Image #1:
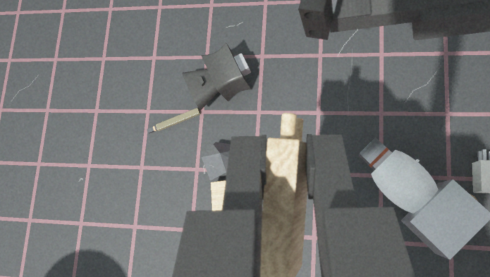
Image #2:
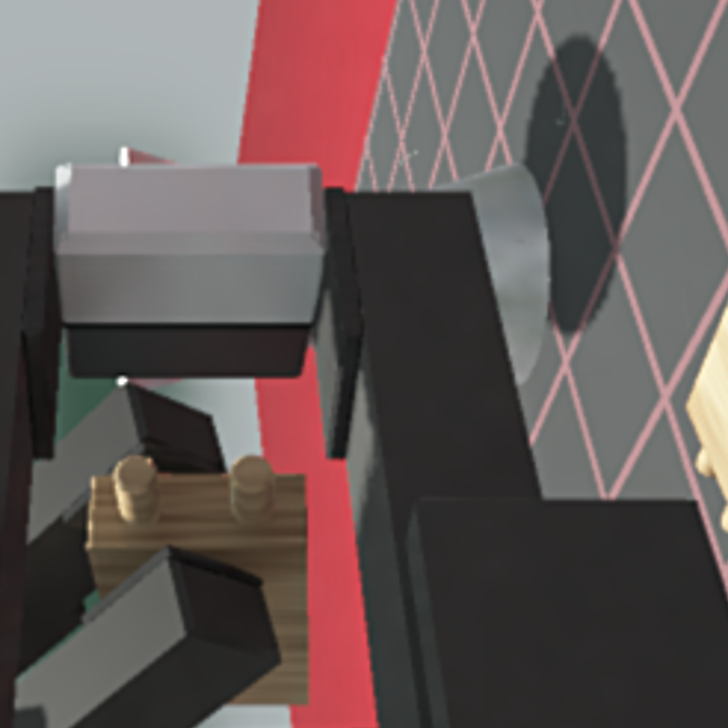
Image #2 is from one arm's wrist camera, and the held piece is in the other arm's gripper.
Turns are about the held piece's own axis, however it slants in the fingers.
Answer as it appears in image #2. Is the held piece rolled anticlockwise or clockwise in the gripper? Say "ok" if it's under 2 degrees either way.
Clockwise
